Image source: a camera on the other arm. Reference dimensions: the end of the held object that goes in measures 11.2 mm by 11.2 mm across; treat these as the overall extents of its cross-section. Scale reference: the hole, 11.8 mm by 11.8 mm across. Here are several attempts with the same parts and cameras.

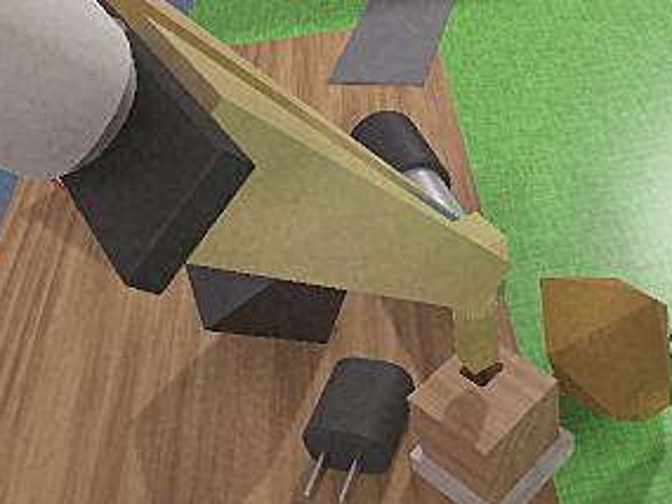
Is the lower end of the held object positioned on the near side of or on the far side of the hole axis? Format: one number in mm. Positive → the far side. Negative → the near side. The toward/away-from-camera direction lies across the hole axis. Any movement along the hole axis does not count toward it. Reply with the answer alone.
-2.8

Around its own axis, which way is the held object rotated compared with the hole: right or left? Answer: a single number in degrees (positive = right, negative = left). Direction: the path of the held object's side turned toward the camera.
-12.3

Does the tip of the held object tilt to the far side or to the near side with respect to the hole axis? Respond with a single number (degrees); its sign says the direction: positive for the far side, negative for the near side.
-3.4

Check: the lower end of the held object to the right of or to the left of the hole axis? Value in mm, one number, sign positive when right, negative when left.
-0.5
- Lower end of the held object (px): (477, 357)

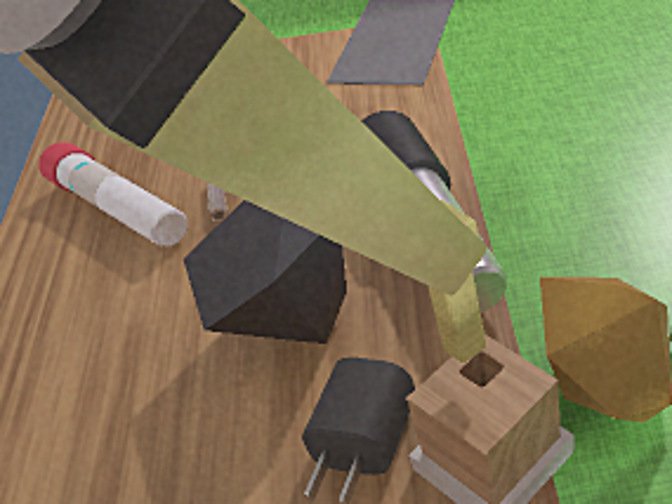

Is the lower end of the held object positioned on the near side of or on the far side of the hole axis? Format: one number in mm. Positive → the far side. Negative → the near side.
-1.0

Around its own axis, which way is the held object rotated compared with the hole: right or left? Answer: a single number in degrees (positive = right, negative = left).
-7.1

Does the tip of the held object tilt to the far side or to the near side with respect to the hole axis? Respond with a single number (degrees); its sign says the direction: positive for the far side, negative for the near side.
-3.4

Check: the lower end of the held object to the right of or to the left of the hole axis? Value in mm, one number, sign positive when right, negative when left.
-4.1
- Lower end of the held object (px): (465, 346)

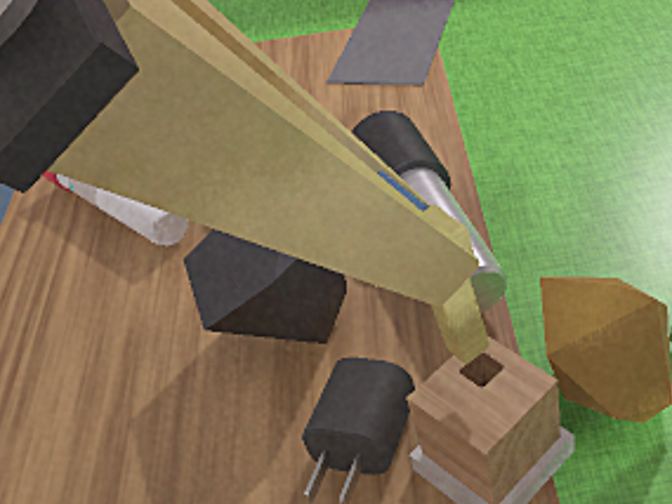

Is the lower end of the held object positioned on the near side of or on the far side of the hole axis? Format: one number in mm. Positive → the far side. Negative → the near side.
-2.7

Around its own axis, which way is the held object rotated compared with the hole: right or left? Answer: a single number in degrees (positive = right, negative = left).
-9.9

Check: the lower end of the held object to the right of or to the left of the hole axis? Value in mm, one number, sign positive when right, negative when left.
-3.0
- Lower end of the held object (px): (468, 346)

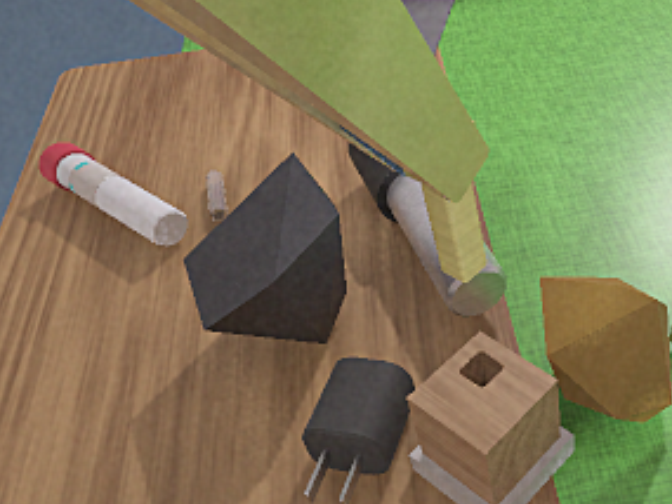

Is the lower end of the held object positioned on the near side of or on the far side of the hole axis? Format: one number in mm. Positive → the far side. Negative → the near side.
8.3

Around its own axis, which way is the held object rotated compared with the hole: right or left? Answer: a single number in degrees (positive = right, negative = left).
0.0

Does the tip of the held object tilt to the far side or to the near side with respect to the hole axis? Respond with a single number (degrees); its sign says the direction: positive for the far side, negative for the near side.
-1.6

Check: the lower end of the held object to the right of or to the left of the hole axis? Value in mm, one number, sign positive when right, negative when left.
-0.1
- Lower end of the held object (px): (464, 266)

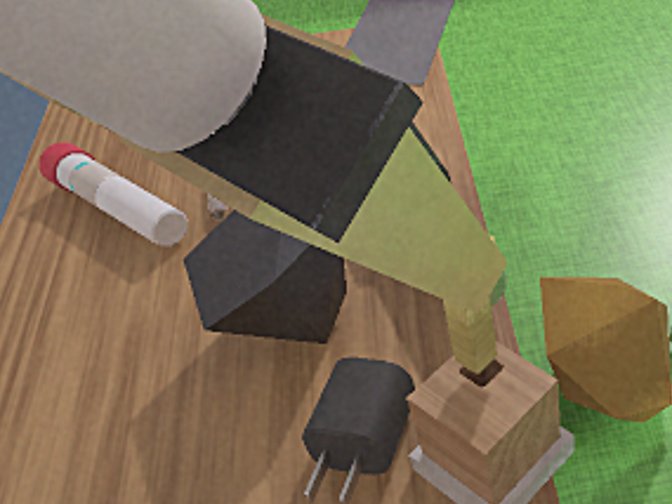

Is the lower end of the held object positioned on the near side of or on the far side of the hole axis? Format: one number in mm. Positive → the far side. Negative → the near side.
-1.1

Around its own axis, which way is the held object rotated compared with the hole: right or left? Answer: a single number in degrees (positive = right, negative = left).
2.4

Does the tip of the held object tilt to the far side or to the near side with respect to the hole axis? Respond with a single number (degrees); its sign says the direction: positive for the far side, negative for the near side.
0.0

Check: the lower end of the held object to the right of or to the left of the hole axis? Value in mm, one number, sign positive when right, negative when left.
-1.0
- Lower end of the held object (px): (476, 356)

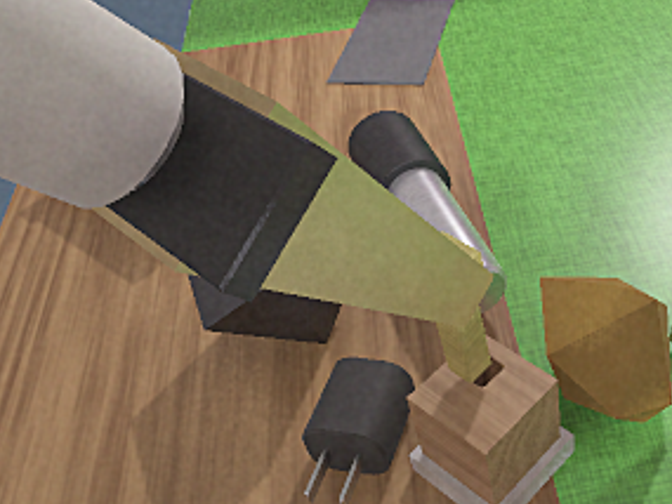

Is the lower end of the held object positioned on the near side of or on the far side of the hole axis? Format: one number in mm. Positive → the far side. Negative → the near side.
-2.4

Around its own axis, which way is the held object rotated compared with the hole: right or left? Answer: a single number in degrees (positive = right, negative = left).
0.0

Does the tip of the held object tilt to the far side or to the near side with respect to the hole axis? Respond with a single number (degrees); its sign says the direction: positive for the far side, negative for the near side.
1.0

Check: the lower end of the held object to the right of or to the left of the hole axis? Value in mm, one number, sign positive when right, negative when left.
-3.5
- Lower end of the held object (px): (470, 365)

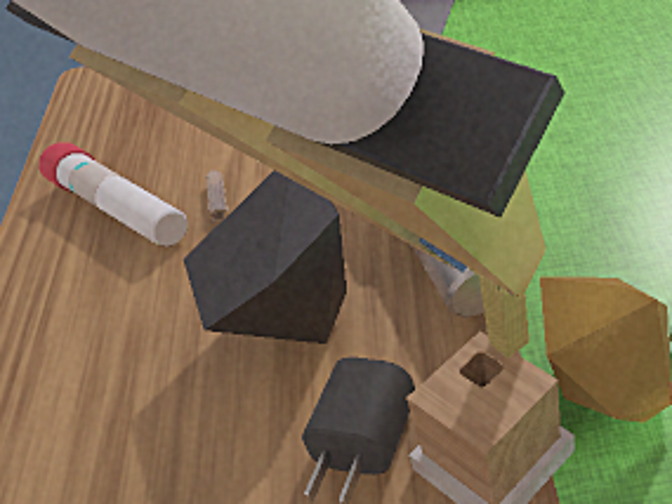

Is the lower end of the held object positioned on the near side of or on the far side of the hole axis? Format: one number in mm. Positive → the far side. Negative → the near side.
9.6

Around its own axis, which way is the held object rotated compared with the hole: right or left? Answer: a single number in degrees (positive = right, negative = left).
-7.0

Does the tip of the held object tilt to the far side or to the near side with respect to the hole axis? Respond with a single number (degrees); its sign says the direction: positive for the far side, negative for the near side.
-0.1

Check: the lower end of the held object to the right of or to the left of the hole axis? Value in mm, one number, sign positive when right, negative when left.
11.0
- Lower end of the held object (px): (509, 341)

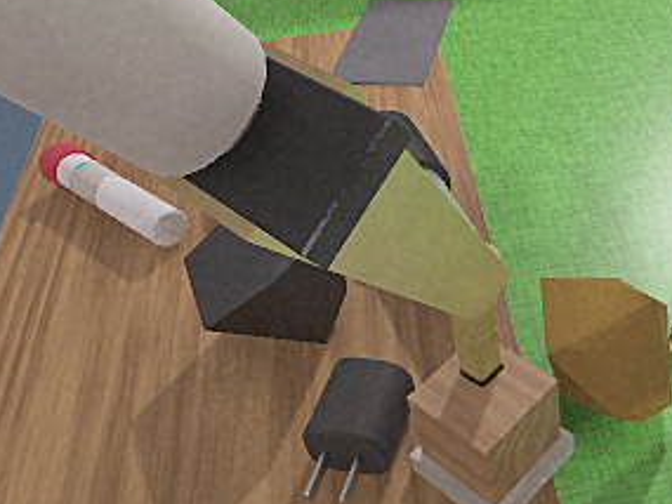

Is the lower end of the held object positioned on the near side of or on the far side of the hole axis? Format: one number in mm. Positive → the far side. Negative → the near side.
0.0

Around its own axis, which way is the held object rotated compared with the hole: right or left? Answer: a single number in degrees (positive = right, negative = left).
0.0

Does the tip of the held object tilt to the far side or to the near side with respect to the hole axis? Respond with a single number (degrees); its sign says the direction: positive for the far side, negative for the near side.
0.0

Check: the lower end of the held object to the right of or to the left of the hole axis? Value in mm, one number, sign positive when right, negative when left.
0.0
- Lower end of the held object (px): (480, 363)
